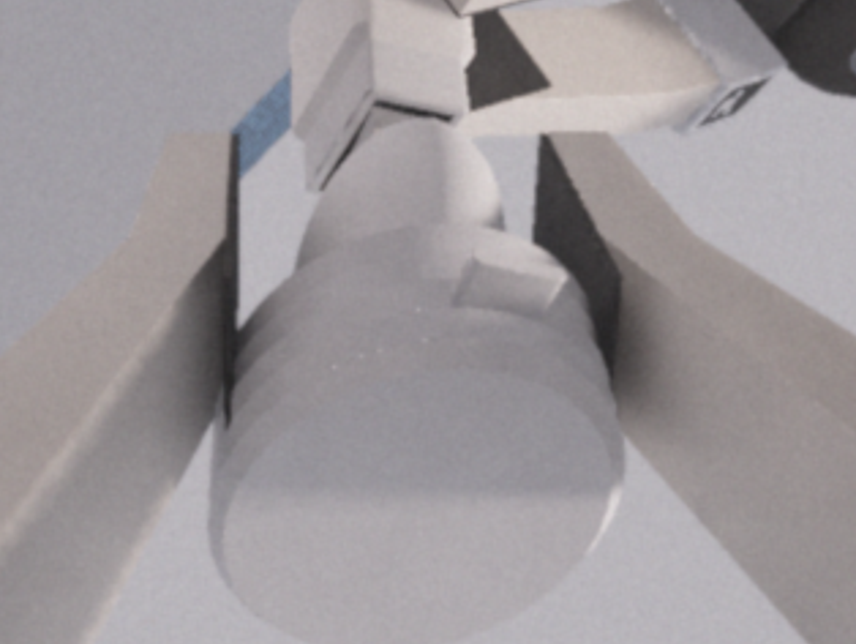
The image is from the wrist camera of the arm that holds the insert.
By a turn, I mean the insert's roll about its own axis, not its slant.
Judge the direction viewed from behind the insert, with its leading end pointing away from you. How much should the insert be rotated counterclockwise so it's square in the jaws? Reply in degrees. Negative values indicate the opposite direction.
+17.0
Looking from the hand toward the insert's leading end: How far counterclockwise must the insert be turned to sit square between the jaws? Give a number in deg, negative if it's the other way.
+17.0
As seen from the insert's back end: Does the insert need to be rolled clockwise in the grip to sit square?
No
